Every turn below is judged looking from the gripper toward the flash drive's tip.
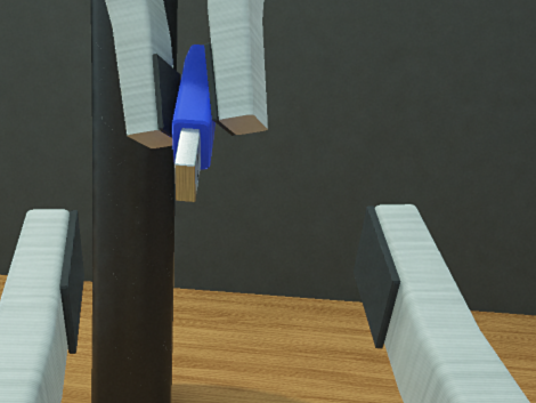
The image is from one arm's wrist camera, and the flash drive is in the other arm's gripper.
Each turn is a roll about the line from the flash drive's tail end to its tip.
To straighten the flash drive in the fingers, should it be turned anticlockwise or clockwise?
Clockwise
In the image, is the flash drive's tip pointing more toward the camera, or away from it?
Toward
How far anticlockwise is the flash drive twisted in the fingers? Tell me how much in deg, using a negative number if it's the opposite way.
17
